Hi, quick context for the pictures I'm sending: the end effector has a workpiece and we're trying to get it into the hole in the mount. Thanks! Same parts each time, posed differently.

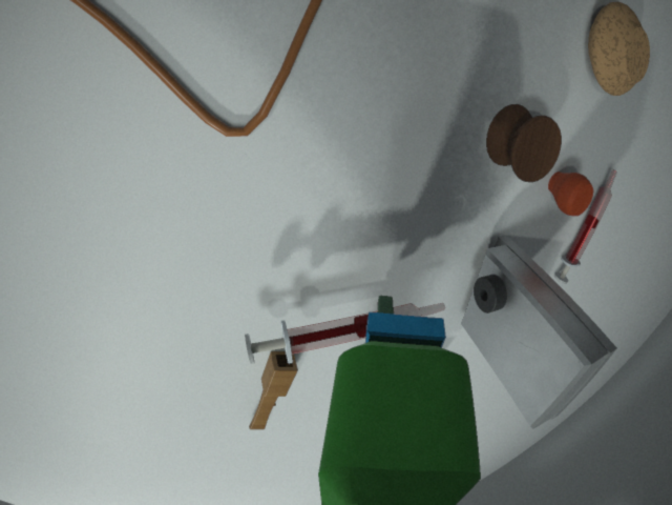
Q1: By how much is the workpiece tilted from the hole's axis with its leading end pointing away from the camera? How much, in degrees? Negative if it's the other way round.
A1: 0
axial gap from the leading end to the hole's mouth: 24 mm

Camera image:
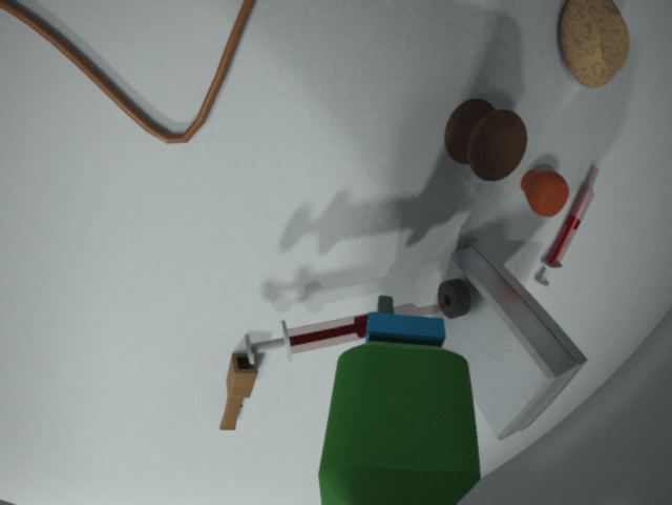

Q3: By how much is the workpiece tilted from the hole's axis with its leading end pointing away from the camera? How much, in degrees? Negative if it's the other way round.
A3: 0
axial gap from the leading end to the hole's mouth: 4 mm
